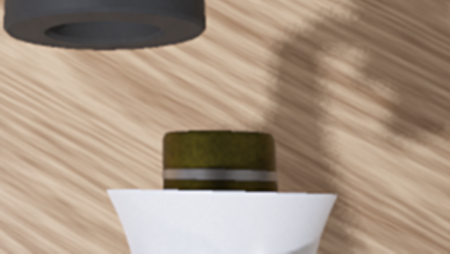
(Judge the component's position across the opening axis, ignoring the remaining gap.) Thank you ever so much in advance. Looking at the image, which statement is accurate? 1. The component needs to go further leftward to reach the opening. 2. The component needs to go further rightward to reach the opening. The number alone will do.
1

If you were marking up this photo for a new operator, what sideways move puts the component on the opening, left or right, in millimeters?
Left, 12.1 mm

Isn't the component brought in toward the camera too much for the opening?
No
